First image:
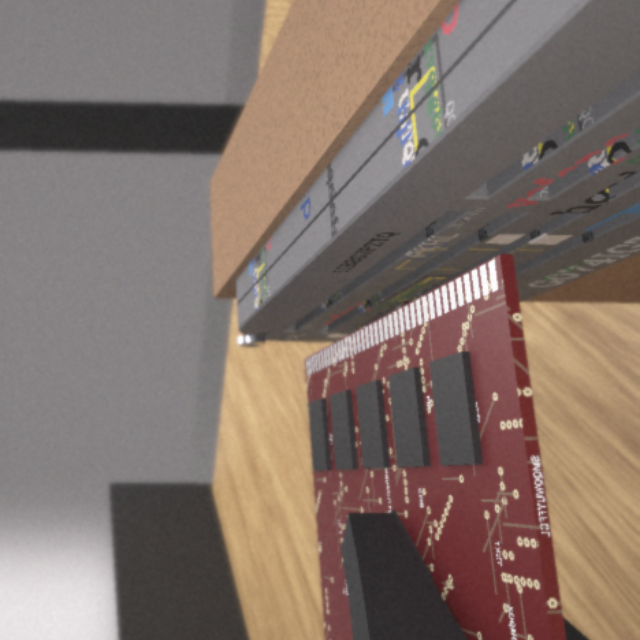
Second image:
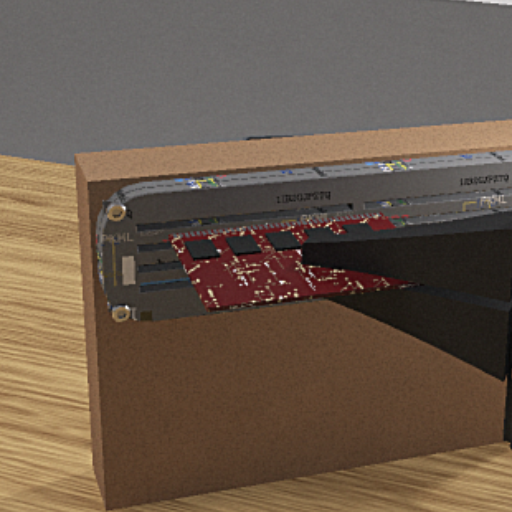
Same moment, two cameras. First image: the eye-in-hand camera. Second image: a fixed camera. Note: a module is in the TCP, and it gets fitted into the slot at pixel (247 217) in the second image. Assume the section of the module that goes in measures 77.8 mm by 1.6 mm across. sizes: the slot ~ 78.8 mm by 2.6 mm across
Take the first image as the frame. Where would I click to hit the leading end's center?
x=377, y=321
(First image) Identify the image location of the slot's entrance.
x=350, y=288
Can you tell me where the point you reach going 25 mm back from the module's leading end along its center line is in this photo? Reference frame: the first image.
x=392, y=474
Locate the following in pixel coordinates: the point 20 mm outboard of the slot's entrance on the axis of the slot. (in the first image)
x=358, y=399
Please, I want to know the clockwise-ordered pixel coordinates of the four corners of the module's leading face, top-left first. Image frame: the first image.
x=306, y=356, x=491, y=257, x=504, y=257, x=313, y=356
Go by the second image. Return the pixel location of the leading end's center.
x=277, y=224
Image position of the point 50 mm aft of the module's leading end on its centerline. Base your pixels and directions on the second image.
x=321, y=283
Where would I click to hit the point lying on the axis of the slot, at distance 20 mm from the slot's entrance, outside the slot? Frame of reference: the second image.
x=263, y=237
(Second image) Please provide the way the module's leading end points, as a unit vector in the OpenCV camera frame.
[-0.35, -0.39, 0.85]
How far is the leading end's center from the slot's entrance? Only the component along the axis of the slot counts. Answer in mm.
8 mm
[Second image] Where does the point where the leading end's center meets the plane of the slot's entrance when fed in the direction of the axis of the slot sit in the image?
x=271, y=217
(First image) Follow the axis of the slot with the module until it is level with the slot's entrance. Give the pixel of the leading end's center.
x=373, y=275
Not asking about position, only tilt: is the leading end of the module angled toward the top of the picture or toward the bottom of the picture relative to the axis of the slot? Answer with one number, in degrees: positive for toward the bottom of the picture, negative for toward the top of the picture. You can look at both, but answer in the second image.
-1
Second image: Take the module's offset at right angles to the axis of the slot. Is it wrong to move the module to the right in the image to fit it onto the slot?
Yes
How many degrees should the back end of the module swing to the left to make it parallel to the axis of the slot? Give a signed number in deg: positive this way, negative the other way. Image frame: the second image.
-1
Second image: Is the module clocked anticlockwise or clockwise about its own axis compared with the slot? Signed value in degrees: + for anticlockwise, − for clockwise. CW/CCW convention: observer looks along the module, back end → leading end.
0
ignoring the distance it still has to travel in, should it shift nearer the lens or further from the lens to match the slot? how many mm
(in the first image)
further from the lens, 8 mm
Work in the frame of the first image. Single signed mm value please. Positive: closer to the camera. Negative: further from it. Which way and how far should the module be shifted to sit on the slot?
-8
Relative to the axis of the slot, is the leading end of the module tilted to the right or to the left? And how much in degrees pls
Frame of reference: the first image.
Left, 1°
